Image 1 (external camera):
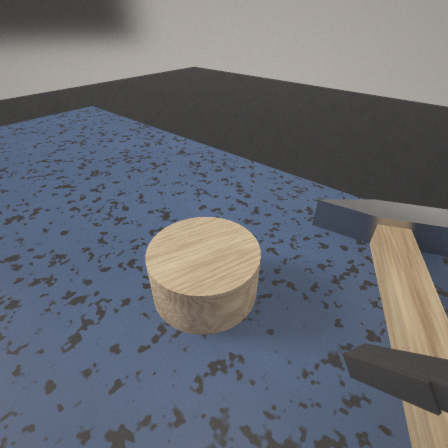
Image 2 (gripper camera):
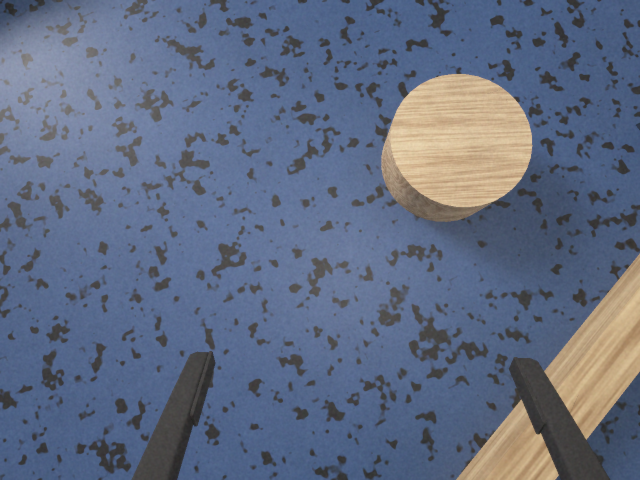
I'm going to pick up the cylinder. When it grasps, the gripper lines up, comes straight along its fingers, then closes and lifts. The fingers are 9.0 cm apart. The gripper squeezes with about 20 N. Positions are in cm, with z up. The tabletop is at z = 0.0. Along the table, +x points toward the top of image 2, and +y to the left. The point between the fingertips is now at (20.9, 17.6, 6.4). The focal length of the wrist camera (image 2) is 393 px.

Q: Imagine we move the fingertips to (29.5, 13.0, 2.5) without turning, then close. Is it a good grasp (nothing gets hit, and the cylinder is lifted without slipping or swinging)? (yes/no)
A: yes

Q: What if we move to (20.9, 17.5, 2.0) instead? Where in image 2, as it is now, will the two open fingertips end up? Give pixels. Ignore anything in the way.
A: (246, 342) and (463, 345)

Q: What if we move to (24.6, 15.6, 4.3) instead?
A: (288, 246) and (532, 249)

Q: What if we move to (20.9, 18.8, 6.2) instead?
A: (177, 356) and (469, 361)

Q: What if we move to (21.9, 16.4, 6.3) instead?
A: (253, 324) and (545, 329)
